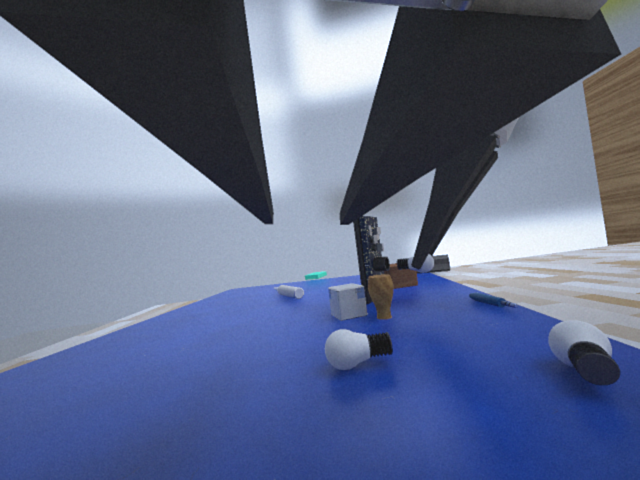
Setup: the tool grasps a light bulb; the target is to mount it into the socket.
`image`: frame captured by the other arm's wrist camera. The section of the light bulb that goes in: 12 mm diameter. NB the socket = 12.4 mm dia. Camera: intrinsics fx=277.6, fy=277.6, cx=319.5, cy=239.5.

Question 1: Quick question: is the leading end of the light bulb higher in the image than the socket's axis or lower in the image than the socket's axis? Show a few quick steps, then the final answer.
Leading end at [398, 264], socket at [387, 263]
Gap along the axis ≈ 12.3 mm
Pushed straight in, it lands at [387, 265]
Its miss has a component of 1.5 px down in the image
Scale that way ≈ 0.95 px/mm
Offset = 1.5 / 0.95 = 1.6 mm
=> Lower
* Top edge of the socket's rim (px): [386, 257]
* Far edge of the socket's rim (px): [389, 263]
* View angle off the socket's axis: 69°
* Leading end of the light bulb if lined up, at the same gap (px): [398, 262]
